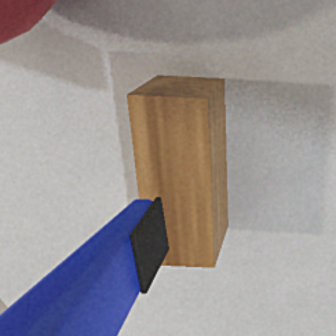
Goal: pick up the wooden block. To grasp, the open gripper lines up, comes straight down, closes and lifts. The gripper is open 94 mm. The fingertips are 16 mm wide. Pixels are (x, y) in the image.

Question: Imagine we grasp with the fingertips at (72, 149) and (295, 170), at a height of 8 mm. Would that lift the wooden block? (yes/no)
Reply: yes
